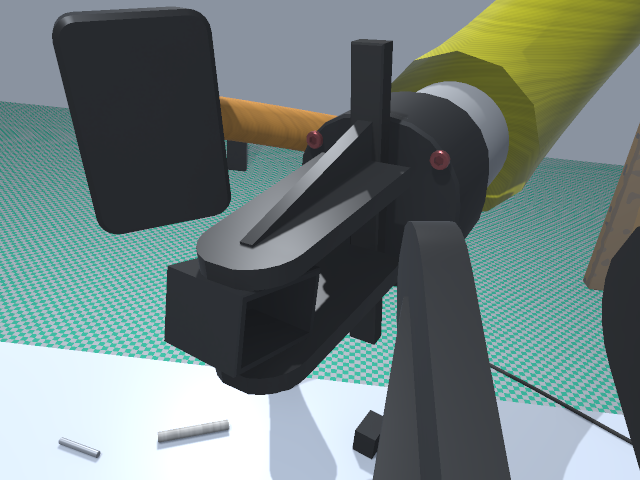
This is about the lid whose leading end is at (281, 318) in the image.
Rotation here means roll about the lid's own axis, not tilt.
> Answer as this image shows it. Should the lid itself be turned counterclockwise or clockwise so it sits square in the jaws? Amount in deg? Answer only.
Counterclockwise, 15.0°

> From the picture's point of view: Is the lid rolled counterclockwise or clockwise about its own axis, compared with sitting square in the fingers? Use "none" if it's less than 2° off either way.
Clockwise

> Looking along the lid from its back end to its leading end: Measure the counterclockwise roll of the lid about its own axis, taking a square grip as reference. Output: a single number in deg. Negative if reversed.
+15.0
